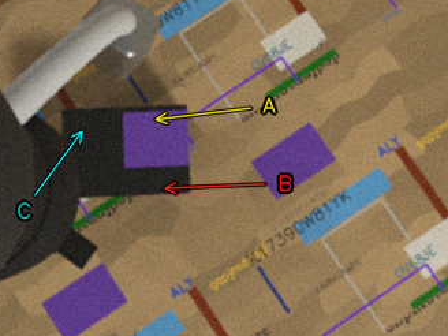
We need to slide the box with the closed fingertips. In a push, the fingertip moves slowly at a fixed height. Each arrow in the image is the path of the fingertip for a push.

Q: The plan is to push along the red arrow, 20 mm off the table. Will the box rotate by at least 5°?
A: Yes.
